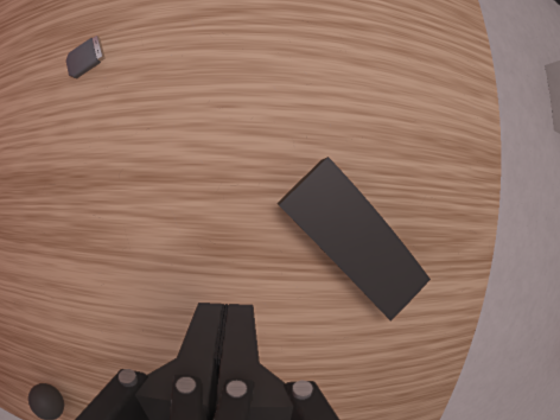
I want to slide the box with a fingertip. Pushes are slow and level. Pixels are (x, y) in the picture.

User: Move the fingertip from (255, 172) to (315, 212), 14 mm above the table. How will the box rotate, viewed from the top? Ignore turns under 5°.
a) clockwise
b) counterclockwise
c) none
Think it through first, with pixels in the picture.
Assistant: In the picture, it goes mostly right.
The center of mass is at (359, 243).
The push's line passes through the center of mass.
Pushing right, through the center of mass, slides it with almost no turn.
Answer: c
